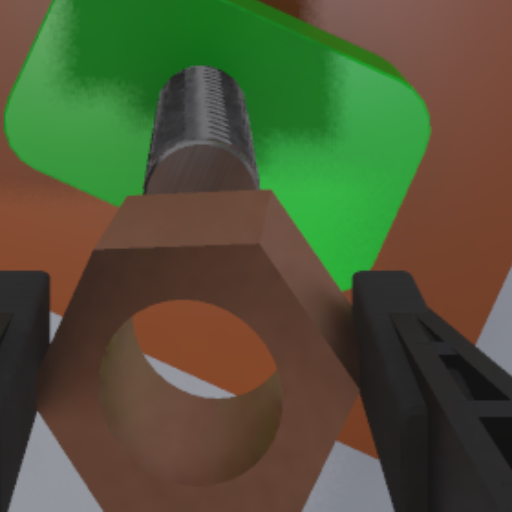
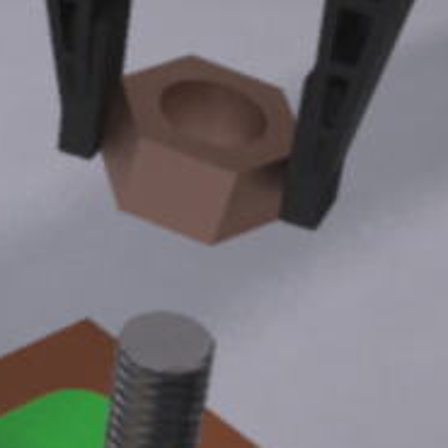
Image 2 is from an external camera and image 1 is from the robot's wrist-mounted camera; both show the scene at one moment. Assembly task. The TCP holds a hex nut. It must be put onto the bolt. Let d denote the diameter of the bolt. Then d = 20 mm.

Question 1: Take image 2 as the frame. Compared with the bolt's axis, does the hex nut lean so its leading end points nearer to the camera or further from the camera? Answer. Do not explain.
Further
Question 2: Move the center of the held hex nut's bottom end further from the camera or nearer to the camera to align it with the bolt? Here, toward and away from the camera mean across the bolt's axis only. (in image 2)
Nearer
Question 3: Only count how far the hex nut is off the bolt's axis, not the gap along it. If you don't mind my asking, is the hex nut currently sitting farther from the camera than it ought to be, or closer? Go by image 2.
farther
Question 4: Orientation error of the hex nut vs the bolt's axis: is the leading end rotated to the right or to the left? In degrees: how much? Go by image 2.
Left, 8.2°
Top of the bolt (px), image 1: [201, 199]
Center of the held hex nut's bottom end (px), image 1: [210, 317]
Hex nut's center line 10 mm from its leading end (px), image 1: [199, 359]
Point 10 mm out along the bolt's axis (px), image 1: [201, 223]
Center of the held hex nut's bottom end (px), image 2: [188, 184]
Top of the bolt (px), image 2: [167, 338]
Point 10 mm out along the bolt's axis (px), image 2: [173, 298]
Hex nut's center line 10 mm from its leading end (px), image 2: [203, 142]
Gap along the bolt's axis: 35.2 mm
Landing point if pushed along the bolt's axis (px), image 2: [165, 331]
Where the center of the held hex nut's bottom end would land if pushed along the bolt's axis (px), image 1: [208, 212]
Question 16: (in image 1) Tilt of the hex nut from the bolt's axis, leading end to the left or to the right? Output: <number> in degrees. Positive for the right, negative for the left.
8.5
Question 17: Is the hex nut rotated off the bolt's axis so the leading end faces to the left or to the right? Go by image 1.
Right
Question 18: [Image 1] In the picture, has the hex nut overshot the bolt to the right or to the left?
It has overshot to the right.
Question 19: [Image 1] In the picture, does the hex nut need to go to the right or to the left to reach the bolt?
It needs to go to the left.
